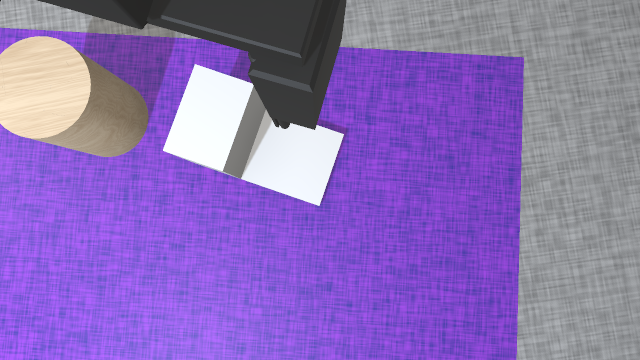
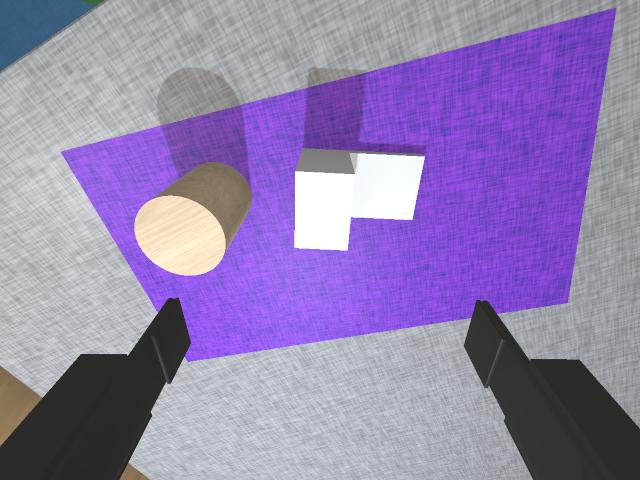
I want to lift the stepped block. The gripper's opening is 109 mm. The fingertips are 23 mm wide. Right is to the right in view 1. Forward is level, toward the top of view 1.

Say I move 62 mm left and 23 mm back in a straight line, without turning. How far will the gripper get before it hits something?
All the way
